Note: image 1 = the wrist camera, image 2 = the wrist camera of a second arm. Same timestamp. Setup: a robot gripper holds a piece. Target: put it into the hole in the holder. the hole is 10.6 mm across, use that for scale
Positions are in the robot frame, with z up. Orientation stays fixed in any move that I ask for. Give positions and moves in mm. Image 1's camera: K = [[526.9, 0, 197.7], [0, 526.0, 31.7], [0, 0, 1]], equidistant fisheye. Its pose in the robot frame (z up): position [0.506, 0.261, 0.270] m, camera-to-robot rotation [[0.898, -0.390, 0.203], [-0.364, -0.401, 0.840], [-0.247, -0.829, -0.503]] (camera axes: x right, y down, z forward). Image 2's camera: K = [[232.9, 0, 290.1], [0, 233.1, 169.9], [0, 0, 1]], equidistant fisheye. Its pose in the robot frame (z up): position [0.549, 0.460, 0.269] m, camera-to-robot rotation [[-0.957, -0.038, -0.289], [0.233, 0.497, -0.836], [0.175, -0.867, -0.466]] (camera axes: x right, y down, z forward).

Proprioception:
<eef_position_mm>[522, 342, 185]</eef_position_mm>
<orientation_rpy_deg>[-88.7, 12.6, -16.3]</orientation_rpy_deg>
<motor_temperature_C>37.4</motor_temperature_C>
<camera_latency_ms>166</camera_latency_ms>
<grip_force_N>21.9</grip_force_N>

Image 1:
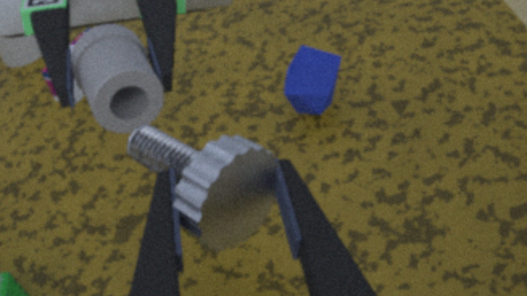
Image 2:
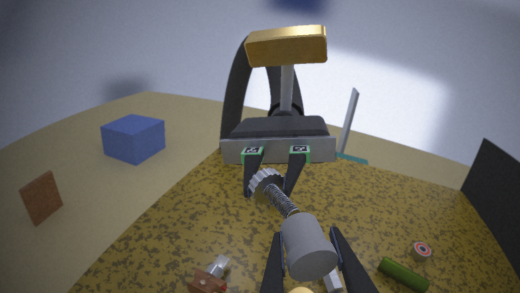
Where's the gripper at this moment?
[522, 342, 185]
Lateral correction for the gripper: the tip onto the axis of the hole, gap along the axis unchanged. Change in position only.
[1, 0, 4]
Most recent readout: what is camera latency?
166 ms
